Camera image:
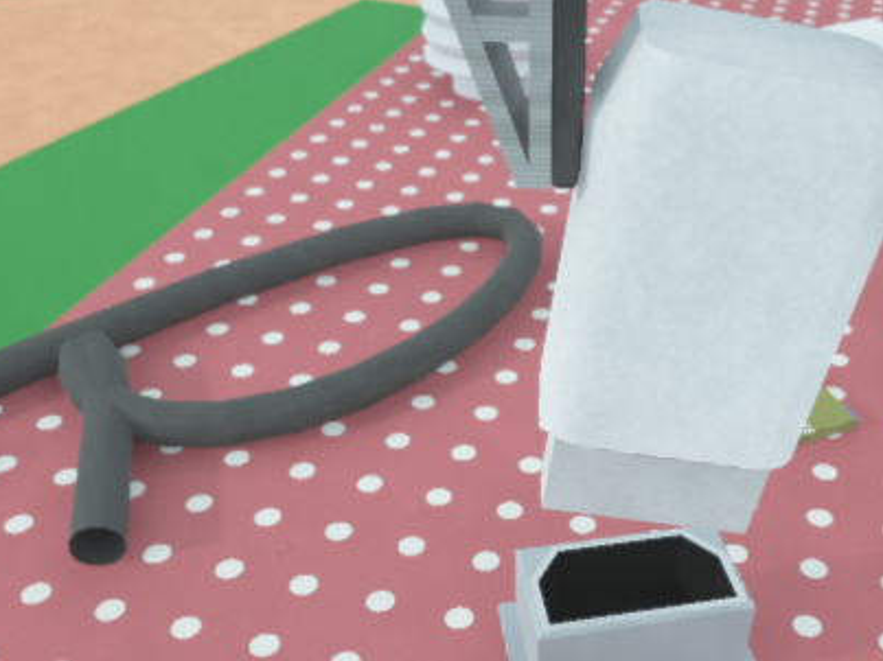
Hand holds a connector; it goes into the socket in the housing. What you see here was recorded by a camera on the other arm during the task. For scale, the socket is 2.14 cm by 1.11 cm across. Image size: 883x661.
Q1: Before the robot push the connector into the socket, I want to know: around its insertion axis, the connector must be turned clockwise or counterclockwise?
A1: Counterclockwise
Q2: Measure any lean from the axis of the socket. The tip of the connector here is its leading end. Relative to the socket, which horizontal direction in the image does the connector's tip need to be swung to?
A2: Right
